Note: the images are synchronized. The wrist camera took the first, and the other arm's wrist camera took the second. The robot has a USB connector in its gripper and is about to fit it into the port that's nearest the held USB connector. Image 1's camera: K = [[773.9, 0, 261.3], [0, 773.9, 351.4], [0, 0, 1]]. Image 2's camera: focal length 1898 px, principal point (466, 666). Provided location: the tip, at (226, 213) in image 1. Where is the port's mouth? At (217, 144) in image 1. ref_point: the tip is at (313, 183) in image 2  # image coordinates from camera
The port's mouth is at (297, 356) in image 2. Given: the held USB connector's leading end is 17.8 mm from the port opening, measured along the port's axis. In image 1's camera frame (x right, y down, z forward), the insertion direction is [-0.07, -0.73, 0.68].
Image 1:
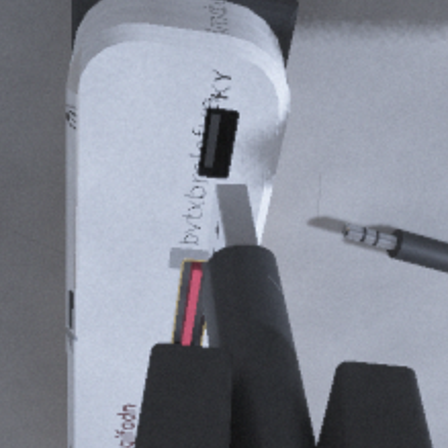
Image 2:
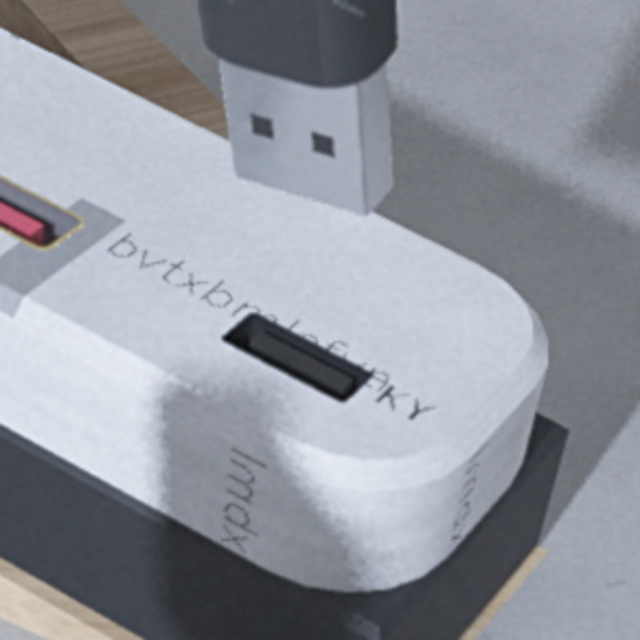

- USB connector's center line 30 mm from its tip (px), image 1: (257, 390)
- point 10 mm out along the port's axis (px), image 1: (219, 180)
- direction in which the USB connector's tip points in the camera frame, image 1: [-0.16, -0.83, 0.54]
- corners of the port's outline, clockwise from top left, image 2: (217, 339), (252, 309), (376, 374), (344, 405)
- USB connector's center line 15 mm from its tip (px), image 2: (297, 7)
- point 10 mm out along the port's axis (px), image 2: (310, 261)
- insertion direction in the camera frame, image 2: [-0.17, 0.65, 0.74]
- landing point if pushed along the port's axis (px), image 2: (290, 359)
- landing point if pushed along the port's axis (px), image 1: (221, 146)

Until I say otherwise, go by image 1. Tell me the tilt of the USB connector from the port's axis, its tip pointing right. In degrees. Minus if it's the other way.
-5

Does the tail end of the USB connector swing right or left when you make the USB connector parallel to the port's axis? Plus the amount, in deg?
left, 5°

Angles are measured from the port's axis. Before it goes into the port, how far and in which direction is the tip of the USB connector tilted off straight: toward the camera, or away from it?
10° toward the camera

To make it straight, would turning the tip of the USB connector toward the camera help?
No

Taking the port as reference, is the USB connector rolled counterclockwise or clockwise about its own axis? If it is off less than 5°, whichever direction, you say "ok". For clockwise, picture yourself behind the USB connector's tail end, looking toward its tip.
ok

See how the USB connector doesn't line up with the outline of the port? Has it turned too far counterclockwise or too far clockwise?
counterclockwise

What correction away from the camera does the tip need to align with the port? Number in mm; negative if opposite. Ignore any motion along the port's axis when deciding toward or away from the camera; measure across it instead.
-0.4
